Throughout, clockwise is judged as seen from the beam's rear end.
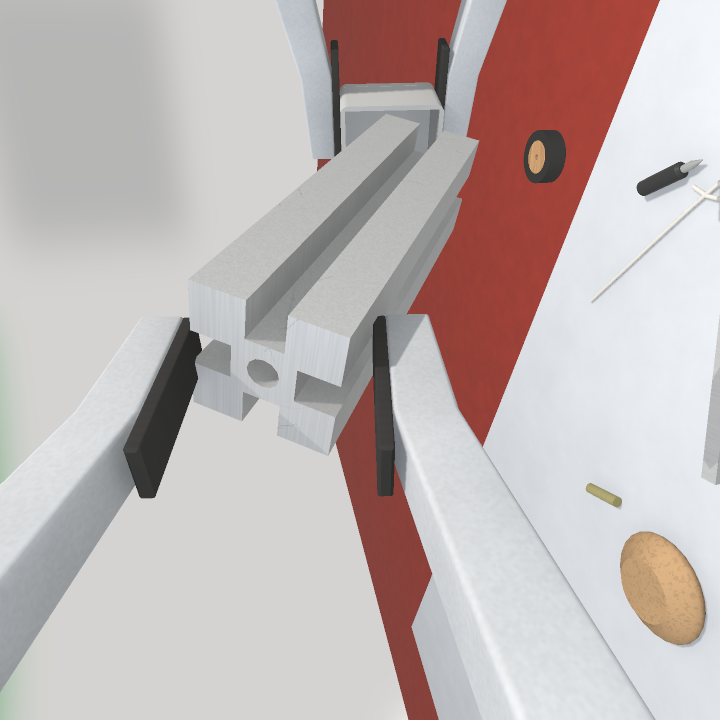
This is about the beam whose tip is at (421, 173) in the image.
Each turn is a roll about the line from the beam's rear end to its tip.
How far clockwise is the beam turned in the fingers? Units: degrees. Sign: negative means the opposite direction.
10
